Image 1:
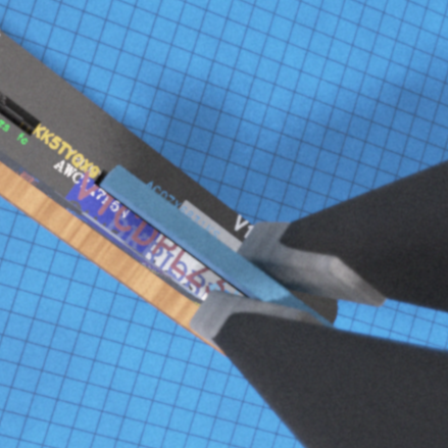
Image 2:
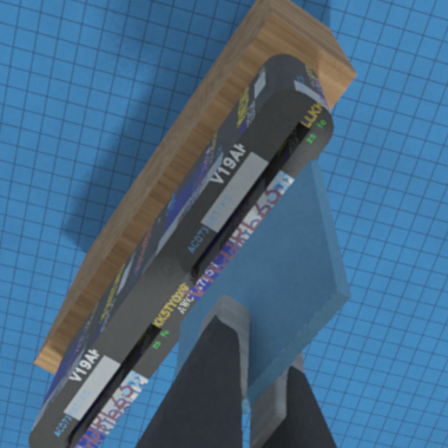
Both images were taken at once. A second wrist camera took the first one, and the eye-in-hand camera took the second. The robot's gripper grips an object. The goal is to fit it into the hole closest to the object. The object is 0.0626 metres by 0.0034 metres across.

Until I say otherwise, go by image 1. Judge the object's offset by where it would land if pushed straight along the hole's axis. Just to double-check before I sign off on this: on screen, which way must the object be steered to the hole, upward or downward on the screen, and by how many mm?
Upward, 1 mm
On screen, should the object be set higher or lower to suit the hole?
higher
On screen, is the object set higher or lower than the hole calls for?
lower
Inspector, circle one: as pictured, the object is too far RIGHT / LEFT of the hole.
Left
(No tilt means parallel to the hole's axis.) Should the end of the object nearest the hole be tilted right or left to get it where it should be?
left
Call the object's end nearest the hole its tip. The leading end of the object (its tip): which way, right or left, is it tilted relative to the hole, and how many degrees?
Right, 6°
